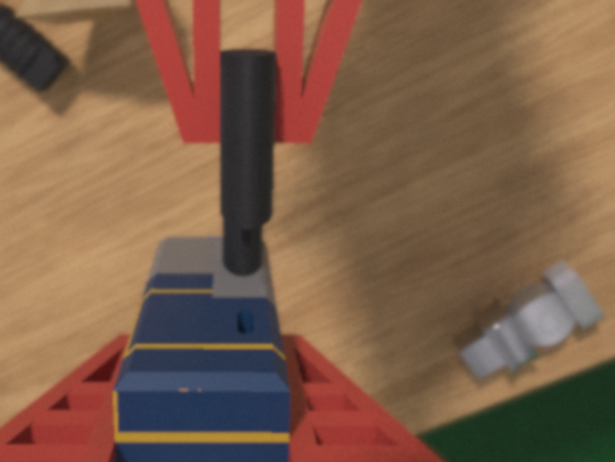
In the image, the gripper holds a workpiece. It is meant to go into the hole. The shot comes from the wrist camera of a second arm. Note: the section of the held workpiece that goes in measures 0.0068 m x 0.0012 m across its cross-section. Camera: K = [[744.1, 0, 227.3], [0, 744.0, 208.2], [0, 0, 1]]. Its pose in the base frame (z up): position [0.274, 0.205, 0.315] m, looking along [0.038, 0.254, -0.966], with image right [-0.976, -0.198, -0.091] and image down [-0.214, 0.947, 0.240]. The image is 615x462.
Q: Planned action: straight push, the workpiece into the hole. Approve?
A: Yes. It's lined up and straight, so slide it straight in.
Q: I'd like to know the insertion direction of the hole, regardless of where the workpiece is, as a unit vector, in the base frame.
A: [-0.20, 0.98, -0.01]
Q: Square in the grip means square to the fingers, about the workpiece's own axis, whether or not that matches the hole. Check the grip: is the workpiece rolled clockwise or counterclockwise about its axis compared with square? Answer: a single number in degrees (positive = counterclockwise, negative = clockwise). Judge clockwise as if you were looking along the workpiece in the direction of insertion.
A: 0
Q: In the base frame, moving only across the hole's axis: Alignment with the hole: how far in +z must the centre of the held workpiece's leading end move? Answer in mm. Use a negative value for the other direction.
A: 0.0
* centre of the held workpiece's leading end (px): [245, 249]
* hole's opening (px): [245, 322]
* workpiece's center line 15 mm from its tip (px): [247, 137]
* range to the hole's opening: 10.2 cm
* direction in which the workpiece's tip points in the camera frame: [0.00, 0.97, 0.26]
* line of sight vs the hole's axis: 67°
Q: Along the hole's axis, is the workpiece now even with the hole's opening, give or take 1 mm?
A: no
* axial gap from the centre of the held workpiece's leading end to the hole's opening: 10.4 mm
